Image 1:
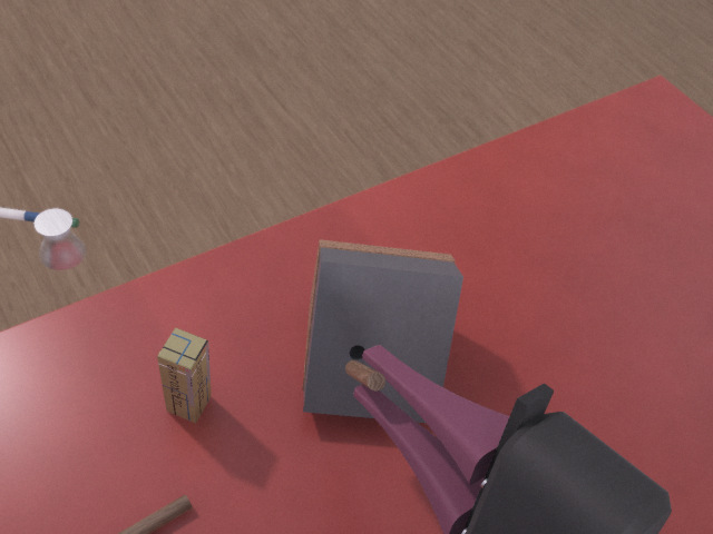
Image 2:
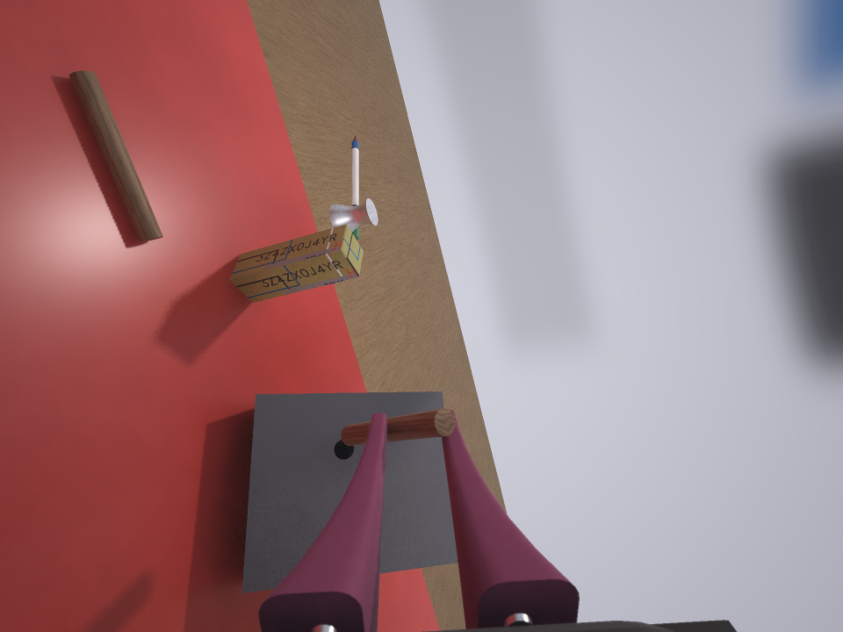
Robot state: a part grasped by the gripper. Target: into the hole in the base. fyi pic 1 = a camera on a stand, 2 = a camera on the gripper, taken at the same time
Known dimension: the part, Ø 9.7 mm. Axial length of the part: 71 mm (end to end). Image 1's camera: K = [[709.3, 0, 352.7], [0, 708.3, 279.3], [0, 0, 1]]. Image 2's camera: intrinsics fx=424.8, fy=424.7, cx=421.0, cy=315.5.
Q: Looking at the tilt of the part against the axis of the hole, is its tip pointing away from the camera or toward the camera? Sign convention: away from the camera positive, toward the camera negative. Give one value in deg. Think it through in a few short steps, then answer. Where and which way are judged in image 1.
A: Tip at [353, 368]
50 mm back along its center line: [368, 376]
If it were straight, that would be at [358, 407]
The difference has a component of 26.2 px toward the camera
At about 1.67 px/mm, that's 26.2 / 1.67 = 15.7 mm
Its tail end leans asin(15.7 / 50) = 18° that way, so its tip points away from the camera
Final answer: 18
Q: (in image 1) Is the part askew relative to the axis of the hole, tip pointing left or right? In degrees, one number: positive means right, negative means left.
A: -9
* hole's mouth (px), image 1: [357, 352]
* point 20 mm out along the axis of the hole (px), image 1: [359, 366]
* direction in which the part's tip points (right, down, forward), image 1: [-0.16, 0.03, 0.99]
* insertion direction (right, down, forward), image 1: [-0.05, -0.30, 0.95]
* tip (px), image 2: [350, 435]
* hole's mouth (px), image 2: [344, 449]
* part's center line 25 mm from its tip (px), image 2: [377, 431]
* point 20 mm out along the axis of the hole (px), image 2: [349, 445]
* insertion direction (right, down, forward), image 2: [-0.29, 0.38, 0.88]
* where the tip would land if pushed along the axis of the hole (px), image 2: [343, 441]
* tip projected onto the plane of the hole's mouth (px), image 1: [351, 352]
